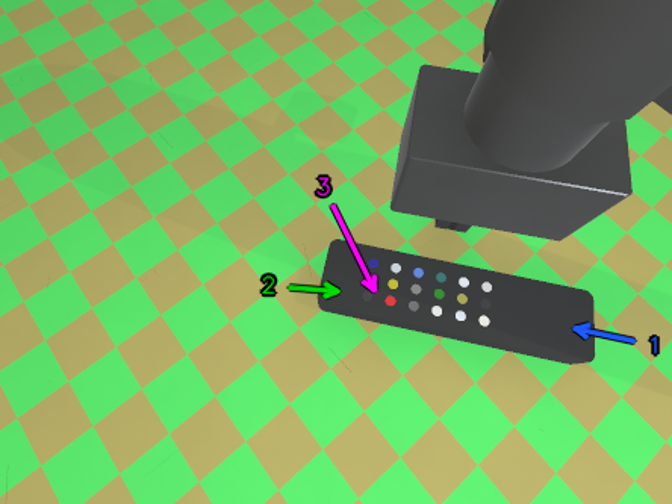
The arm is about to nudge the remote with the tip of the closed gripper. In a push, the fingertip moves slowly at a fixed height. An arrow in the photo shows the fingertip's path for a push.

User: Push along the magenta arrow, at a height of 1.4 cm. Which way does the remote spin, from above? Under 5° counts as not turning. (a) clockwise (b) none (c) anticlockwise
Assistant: c
